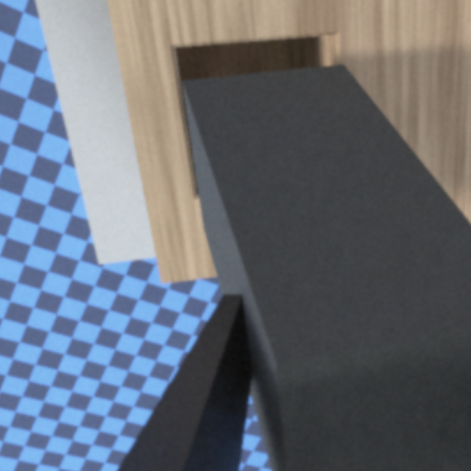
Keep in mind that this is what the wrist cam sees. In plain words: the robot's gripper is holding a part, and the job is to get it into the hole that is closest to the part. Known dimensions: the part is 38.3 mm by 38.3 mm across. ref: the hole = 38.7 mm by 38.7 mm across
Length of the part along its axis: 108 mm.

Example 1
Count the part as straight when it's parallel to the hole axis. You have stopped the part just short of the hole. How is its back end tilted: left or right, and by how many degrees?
Right, 3°
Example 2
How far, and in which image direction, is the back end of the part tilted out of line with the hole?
3° to the right
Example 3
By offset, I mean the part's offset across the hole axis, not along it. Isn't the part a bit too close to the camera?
No
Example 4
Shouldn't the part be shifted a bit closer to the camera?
Yes
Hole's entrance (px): (263, 119)
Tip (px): (271, 149)
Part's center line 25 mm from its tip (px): (292, 193)
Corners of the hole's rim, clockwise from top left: (175, 48), (335, 36), (339, 179), (197, 195)
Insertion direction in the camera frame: [-0.24, -0.59, 0.77]
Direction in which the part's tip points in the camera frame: [-0.29, -0.58, 0.76]
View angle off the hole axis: 23 degrees
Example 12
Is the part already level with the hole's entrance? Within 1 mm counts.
No
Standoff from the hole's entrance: 11.1 mm
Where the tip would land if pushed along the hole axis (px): (265, 131)
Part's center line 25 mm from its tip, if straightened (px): (287, 194)
